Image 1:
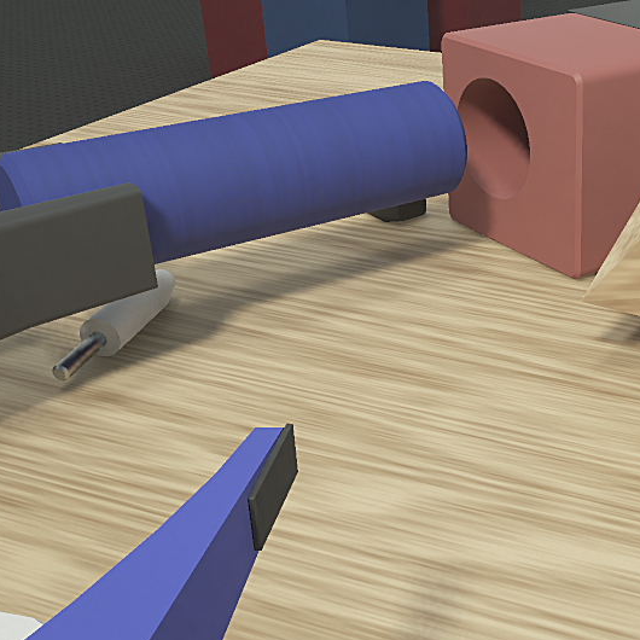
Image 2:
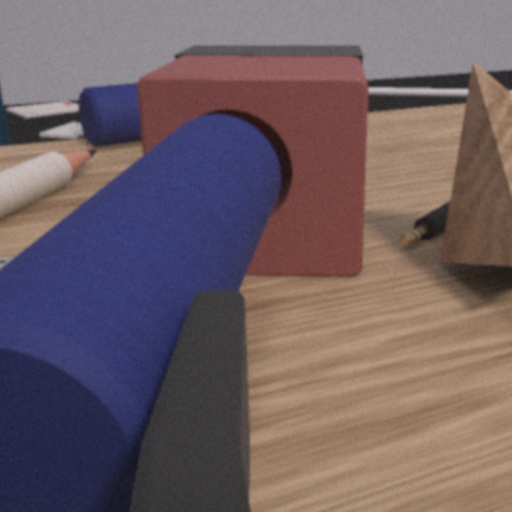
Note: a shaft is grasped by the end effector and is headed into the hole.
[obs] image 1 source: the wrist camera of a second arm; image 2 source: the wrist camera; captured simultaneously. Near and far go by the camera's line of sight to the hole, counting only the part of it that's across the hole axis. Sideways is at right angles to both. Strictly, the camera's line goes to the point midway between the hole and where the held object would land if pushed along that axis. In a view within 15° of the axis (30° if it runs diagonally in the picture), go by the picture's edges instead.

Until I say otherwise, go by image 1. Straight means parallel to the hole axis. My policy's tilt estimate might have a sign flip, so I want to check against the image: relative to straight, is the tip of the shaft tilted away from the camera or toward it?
The tip is tilted toward the camera.
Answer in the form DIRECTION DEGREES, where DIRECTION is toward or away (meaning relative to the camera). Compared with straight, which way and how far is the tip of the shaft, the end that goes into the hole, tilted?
toward 2.4
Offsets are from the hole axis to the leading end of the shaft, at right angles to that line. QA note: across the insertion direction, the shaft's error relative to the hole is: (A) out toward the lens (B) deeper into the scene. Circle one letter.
A
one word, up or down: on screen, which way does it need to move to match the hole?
down
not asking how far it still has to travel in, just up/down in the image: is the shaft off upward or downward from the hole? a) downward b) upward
b
